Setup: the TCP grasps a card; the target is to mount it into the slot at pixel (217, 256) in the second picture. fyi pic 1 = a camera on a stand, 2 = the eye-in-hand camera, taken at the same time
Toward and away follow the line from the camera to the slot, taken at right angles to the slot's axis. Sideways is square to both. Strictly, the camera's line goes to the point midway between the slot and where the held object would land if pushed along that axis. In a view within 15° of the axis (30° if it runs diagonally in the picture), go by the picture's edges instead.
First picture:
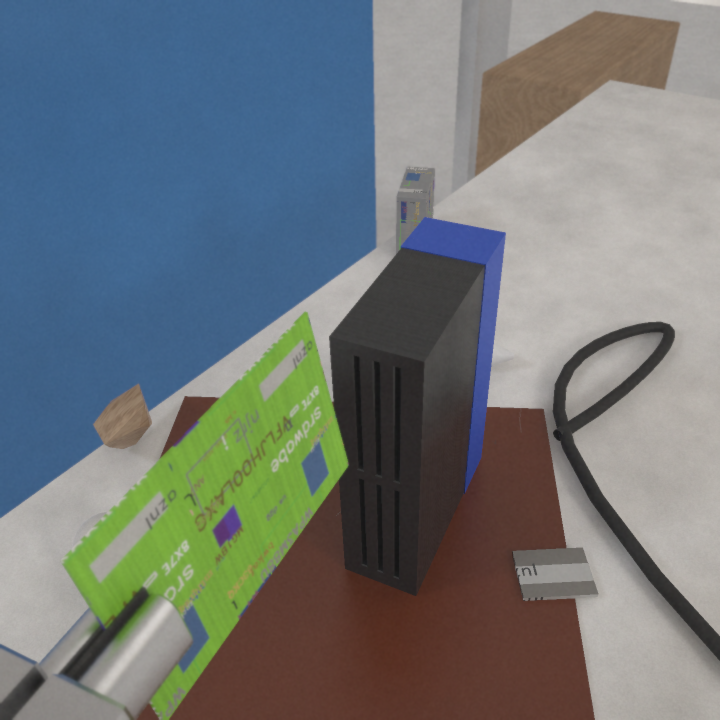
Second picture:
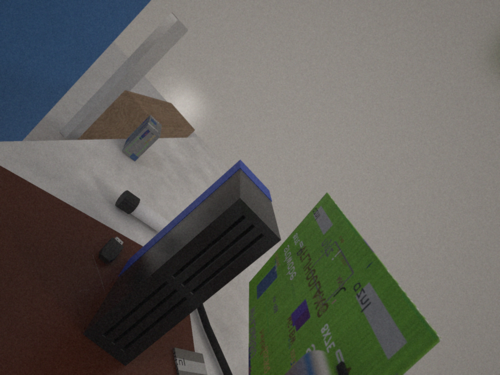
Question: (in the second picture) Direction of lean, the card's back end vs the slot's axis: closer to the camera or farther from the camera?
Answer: Closer

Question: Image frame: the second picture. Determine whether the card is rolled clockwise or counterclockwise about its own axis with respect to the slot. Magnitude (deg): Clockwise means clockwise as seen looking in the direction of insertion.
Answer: 11° counterclockwise

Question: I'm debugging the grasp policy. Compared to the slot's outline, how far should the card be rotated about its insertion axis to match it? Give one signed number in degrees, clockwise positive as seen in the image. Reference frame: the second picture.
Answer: 11°

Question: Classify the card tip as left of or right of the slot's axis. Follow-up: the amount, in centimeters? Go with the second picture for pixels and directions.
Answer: 3.48 cm right

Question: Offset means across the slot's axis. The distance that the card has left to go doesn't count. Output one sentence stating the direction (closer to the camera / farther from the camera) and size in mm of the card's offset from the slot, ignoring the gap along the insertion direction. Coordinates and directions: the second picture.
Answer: The card is 27.0 mm closer to the camera.
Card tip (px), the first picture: x=328, y=393
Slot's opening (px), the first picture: x=377, y=423
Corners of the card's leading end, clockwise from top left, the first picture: x=306, y=315, x=309, y=316, x=348, y=461, x=345, y=460
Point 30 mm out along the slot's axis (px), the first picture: x=339, y=482
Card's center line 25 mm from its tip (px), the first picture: x=280, y=451
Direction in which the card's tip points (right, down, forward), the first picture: [0.46, -0.57, 0.68]
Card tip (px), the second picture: x=287, y=239
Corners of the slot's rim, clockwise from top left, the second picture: x=182, y=283, x=251, y=225, x=254, y=227, x=184, y=286
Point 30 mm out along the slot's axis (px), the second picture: x=213, y=288
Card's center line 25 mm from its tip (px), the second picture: x=294, y=268
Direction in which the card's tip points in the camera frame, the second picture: [0.00, -0.28, 0.96]
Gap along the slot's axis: 3.60 cm
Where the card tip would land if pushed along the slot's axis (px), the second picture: x=278, y=209
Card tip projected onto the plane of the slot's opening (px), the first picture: x=380, y=323

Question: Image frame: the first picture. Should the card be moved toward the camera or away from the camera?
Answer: away from the camera

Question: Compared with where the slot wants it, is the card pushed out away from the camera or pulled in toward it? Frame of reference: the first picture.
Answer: Pulled in
